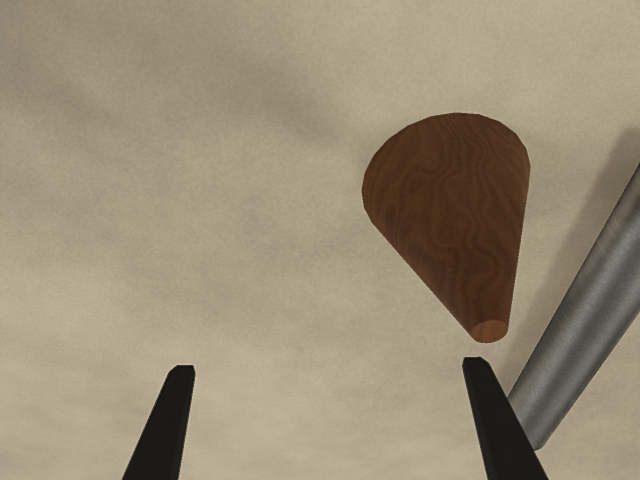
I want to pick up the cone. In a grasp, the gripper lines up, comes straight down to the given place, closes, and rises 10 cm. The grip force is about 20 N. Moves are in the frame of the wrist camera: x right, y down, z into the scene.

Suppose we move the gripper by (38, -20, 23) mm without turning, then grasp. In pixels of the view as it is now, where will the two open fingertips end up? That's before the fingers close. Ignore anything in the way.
(358, 272) and (584, 266)

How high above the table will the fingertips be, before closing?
37 mm

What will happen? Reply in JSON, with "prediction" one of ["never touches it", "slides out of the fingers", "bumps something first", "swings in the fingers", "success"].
{"prediction": "success"}
